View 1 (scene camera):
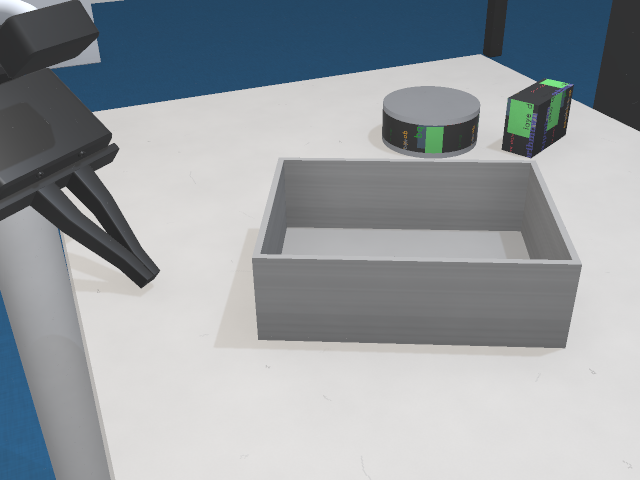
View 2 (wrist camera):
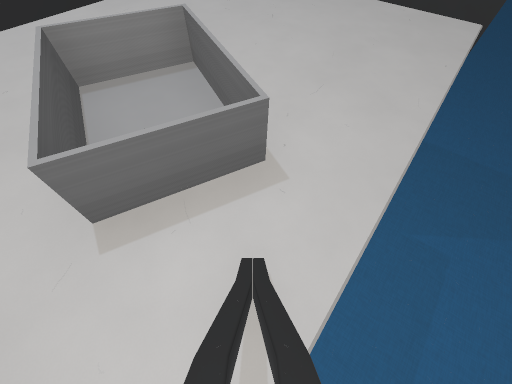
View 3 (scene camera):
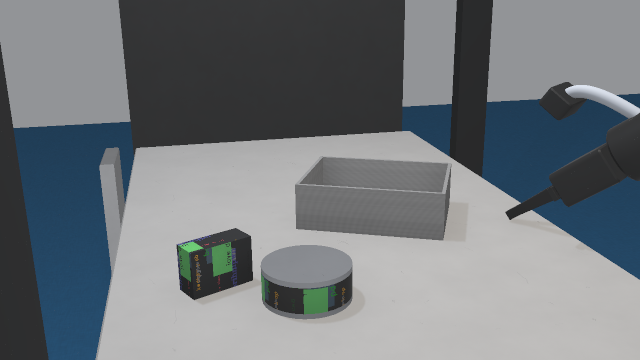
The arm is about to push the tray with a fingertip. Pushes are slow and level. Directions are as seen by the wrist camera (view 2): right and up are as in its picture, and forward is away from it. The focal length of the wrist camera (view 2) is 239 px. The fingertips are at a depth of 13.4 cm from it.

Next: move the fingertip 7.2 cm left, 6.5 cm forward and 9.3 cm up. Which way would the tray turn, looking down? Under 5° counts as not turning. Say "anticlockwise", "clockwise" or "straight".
straight

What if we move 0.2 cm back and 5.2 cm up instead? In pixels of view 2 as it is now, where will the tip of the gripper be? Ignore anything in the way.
[252, 174]

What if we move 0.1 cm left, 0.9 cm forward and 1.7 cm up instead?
[252, 234]

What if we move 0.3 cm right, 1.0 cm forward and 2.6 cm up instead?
[258, 218]
